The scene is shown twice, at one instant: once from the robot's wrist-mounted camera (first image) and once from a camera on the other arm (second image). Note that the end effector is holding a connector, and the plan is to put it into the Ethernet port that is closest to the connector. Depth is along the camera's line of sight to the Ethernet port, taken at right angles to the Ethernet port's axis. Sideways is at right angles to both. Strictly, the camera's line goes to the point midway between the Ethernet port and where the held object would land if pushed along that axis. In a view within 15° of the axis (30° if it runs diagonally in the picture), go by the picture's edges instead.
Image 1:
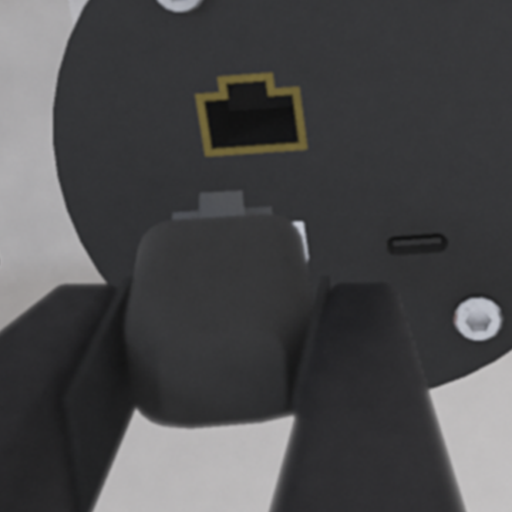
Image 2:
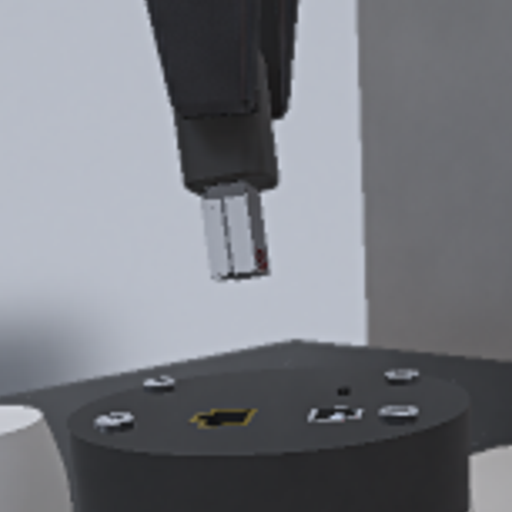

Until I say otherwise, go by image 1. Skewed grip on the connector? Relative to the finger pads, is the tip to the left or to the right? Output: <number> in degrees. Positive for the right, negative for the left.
-10
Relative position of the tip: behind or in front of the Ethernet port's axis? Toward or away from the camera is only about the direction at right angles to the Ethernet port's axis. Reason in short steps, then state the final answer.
Image 1: tip at (224, 235), Ethernet port at (251, 121)
Image 2: tip at (245, 275), Ethernet port at (228, 417)
Let g be the gap along the axis, d the offset away from image 1's camera, and s the offset to the right in image 1
s ≈ 2.1 mm
In image 1 it looks 13.8 mm out along the axis: 0.38 g + 0.93 d - 0.01 s = 13.8
In image 2 it looks 24.5 mm out along the axis: 0.98 g - 0.13 d + 0.17 s = 24.5
Solving: g = 25.2 mm, d = 4.5 mm
So: behind
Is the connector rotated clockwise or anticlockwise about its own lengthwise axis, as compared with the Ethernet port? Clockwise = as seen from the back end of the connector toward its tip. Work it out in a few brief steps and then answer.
Across its tip, its midline runs from (175, 238) to (273, 232)
Matched to the Ethernet port, that would run from (175, 241) to (272, 228)
So it's rolled about 4° clockwise
So: clockwise
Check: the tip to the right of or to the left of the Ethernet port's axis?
right
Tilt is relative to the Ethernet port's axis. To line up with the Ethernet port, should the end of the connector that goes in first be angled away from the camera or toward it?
toward
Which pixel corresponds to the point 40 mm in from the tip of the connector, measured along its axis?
(222, 369)
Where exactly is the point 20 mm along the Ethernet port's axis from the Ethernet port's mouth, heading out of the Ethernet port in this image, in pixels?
(227, 179)
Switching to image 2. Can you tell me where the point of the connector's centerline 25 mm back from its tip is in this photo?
(225, 128)
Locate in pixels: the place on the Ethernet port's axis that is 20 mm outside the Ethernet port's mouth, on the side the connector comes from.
(219, 307)
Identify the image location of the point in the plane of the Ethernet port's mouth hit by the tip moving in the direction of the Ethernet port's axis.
(255, 417)
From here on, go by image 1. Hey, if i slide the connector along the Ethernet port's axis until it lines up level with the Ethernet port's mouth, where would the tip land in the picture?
(254, 156)
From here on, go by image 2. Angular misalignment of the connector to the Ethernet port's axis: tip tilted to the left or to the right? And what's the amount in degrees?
right, 4 degrees
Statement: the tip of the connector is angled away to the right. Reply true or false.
true
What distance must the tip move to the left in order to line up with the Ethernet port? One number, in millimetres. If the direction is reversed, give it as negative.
4.9
